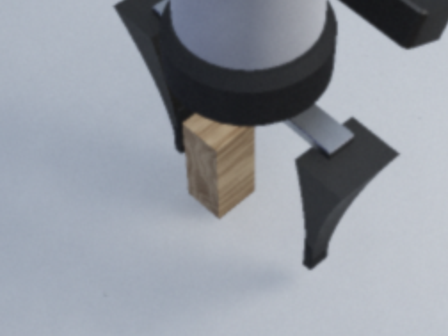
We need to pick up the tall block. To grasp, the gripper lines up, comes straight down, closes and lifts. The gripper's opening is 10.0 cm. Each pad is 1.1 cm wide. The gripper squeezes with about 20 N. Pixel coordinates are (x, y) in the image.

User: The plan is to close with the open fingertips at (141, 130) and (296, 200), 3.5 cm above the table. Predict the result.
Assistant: It's held firmly, and lifts cleanly.
